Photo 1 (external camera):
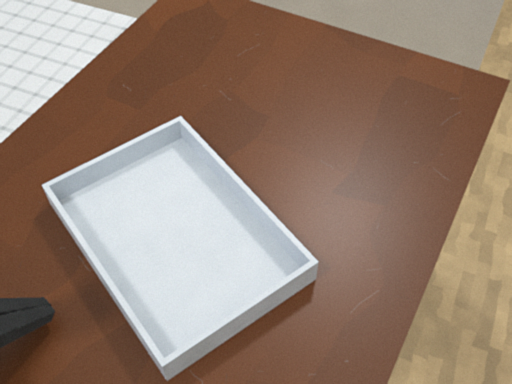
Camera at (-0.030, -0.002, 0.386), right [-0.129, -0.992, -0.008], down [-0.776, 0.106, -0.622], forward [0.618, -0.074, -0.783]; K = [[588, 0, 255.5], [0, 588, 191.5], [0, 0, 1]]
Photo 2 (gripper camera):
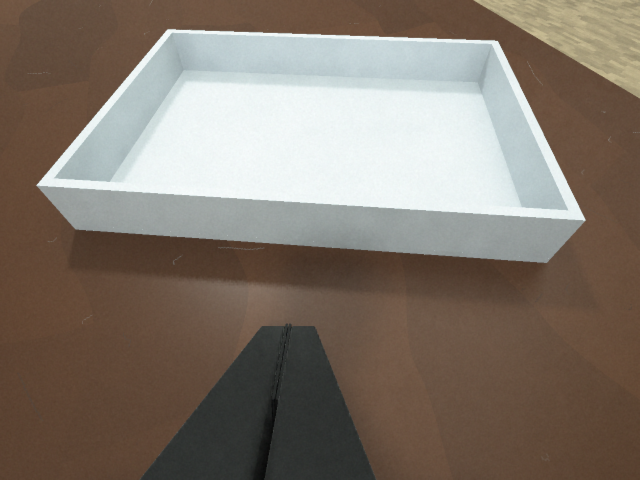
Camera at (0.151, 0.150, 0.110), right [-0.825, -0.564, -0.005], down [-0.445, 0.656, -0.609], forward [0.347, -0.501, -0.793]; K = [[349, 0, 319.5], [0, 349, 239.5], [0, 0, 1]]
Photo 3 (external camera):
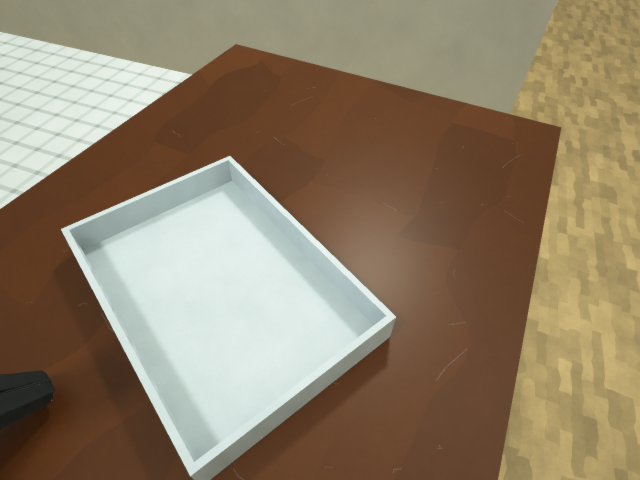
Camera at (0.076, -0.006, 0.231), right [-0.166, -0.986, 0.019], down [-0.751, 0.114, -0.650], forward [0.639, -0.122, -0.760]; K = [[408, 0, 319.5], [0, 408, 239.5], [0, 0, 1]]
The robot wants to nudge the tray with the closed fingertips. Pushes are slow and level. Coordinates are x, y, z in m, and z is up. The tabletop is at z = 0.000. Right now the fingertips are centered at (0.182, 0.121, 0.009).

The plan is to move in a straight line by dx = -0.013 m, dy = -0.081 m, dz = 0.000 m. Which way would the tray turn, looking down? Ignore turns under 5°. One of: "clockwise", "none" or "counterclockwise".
counterclockwise
